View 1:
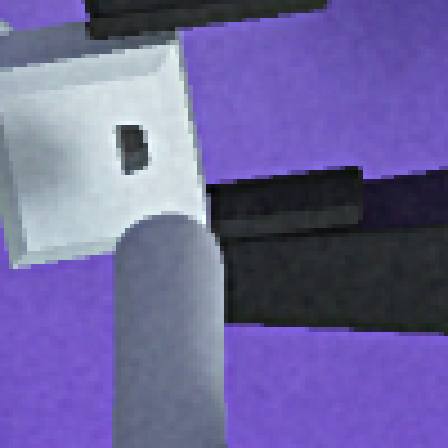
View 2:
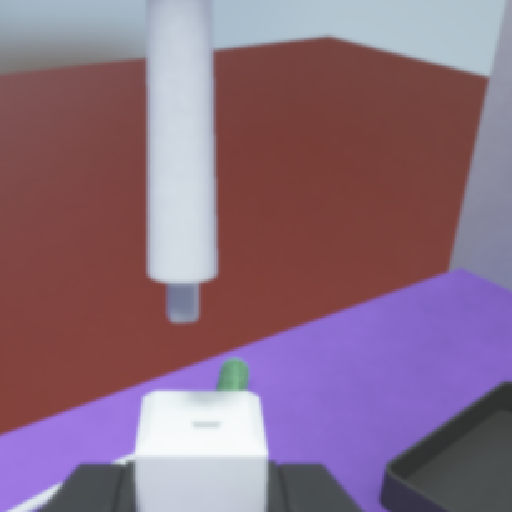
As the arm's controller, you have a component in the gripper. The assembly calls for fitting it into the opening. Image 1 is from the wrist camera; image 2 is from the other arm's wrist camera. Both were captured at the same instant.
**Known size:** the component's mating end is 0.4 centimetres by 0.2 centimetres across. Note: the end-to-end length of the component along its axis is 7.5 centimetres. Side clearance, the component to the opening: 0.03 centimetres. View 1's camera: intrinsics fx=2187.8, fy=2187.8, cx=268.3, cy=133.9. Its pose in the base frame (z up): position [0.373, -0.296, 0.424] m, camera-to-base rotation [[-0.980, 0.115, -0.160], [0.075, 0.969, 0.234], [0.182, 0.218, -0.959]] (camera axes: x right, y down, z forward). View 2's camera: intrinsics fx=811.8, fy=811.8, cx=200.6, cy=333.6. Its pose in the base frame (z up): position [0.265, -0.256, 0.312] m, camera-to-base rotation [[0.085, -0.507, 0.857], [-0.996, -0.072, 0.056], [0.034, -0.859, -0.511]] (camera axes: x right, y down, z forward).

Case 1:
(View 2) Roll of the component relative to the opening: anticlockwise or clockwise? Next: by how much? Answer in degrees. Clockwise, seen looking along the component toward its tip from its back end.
1° anticlockwise
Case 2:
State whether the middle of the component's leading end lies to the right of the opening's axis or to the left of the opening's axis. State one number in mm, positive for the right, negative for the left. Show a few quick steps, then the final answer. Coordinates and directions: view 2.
Tip at (183, 319), opening at (206, 424)
Gap along the axis ≈ 16.6 mm
Pushed straight in, it lands at (184, 434)
Its miss has a component of 22.3 px to the left
Scale that way ≈ 7.32 px/mm
Offset = 22.3 / 7.32 = 3.0 mm
So: -3.0
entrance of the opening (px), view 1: (132, 148)
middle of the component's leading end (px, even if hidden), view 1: (168, 240)
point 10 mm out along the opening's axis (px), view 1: (130, 183)
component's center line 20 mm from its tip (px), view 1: (168, 333)
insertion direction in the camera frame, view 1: [-0.04, -0.28, 0.96]
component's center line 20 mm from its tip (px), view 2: (181, 161)
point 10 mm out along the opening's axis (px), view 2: (206, 358)
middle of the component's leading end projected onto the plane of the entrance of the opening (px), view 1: (168, 177)
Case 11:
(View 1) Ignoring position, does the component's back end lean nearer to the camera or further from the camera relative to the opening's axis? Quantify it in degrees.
0°
